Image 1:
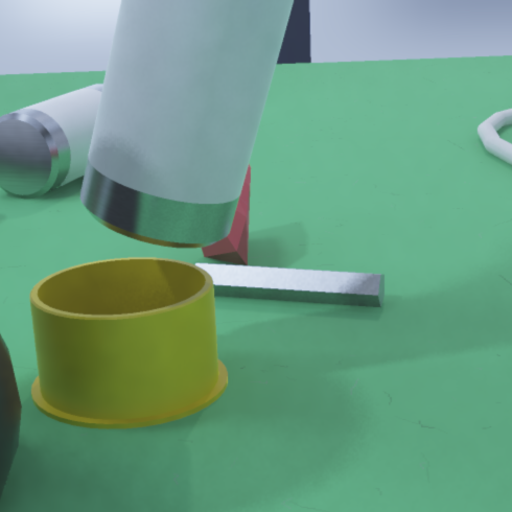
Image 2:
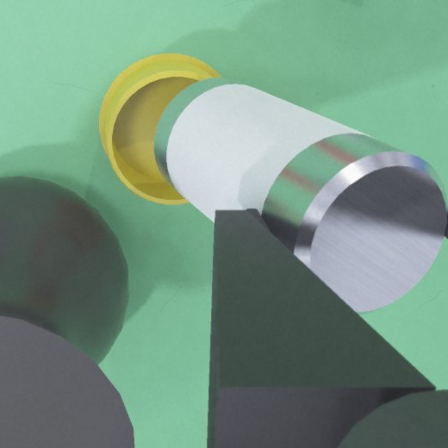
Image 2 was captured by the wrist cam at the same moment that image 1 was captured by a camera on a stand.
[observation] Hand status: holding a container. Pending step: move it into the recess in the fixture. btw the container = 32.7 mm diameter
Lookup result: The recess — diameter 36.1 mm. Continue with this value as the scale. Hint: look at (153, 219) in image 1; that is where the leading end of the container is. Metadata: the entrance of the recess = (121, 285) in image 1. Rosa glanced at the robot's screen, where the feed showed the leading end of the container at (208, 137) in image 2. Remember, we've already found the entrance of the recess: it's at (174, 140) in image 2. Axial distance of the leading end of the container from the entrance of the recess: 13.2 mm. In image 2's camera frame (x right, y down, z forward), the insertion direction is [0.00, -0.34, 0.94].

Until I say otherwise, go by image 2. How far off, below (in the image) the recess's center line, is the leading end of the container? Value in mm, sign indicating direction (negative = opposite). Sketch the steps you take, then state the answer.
Leading end at (208, 137), recess at (174, 140)
Gap along the axis ≈ 13.2 mm
Pushed straight in, it lands at (201, 126)
Its miss has a component of 13.5 px toward the top of the picture
Scale that way ≈ 3.45 px/mm
Offset = 13.5 / 3.45 = 3.9 mm
Final answer: -3.9

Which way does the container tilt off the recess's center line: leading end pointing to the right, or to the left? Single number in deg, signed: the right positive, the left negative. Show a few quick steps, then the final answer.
Leading end at (208, 137)
50 mm back along its center line: (313, 201)
If it were straight, that would be at (243, 193)
The difference has a component of 73.2 px to the right
At about 4.89 px/mm, that's 73.2 / 4.89 = 15.0 mm
Its tail end leans asin(15.0 / 50) = 17° that way, so its leading end points to the left
Final answer: -17

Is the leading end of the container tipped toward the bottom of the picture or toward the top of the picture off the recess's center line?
Up
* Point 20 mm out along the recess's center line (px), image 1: (113, 194)
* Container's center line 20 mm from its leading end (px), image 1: (175, 131)
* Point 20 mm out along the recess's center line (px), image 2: (182, 158)
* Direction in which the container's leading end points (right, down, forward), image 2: [-0.30, -0.37, 0.88]
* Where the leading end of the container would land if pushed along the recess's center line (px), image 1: (158, 278)

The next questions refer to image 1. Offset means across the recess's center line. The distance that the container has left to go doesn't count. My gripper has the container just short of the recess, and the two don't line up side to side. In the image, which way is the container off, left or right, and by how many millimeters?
Right, 7.9 mm

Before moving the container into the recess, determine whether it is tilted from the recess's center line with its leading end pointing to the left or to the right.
Left

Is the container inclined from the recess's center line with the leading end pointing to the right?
No
